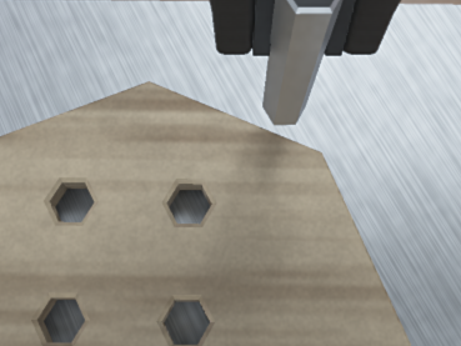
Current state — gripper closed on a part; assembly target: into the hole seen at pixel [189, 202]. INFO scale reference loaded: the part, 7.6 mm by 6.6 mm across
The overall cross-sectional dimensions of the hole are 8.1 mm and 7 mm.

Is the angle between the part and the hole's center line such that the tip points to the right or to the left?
right
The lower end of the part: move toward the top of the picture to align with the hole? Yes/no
no
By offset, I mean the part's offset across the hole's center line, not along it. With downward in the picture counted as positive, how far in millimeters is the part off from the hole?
-14.8 mm
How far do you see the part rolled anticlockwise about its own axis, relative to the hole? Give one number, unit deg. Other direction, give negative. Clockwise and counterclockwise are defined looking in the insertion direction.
1
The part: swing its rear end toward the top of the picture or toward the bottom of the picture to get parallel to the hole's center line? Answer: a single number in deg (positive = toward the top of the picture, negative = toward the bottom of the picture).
4
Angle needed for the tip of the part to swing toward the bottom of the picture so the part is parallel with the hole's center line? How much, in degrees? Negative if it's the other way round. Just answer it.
4
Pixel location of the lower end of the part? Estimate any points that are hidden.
[283, 107]
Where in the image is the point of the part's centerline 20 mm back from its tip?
[291, 74]
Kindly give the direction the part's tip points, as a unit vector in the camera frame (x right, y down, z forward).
[0.03, 0.34, 0.94]
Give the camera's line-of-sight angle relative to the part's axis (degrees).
14
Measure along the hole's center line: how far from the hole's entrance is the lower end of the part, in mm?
Can't tell exactly from nearly end-on: roughly 0 to 12 mm. A look from the side would help.
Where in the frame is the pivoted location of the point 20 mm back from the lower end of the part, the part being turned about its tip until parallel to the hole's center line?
[295, 66]
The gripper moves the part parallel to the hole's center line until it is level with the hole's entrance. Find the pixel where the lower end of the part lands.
[279, 122]
